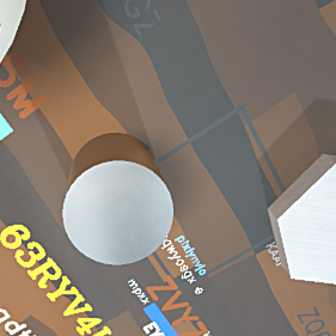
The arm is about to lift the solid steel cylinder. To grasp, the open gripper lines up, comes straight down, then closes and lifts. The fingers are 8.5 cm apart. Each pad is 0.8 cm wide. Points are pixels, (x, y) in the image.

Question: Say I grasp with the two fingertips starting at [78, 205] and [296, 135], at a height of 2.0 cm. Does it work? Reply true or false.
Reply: false
